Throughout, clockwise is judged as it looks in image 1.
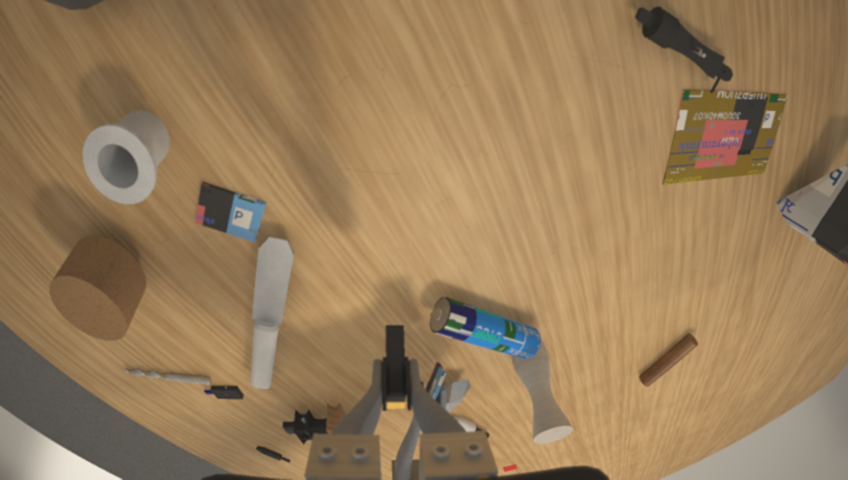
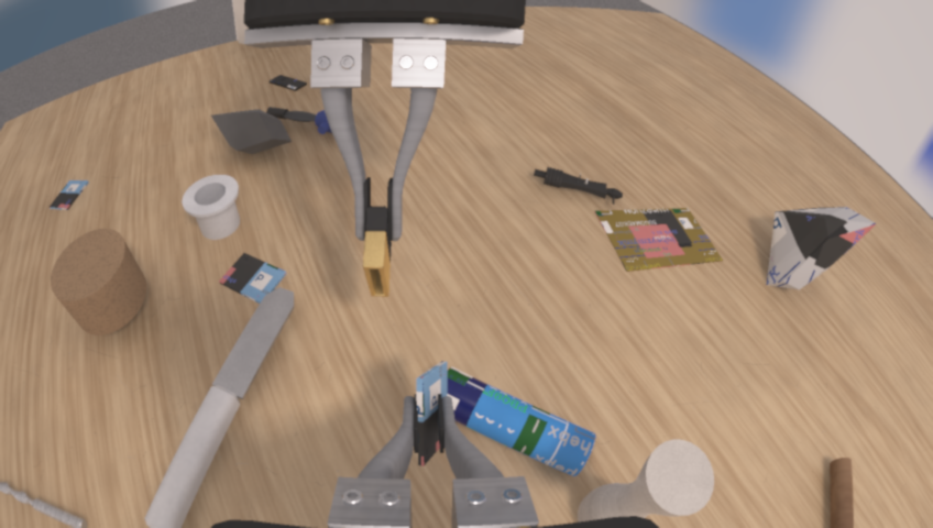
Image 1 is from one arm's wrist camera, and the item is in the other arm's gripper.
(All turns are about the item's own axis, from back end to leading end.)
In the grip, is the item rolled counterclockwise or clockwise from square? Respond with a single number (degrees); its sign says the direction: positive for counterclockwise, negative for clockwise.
-22.2
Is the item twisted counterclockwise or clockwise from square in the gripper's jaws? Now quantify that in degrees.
clockwise, 22.2°
